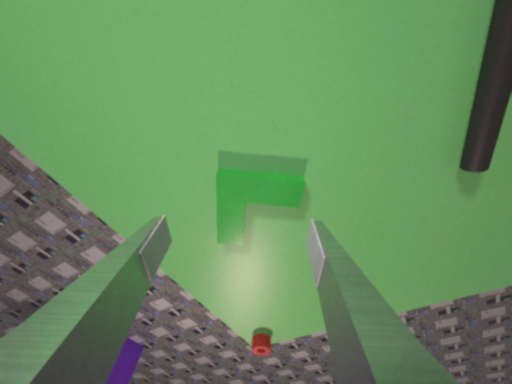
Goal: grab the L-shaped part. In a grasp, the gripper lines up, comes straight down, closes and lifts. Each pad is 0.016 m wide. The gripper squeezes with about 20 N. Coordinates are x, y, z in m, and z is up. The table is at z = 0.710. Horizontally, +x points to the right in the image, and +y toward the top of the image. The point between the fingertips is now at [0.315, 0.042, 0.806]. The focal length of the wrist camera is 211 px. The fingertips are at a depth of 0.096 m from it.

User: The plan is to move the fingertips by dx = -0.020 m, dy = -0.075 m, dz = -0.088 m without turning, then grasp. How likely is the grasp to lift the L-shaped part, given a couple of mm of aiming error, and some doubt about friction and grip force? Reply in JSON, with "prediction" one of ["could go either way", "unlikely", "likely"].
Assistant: {"prediction": "likely"}
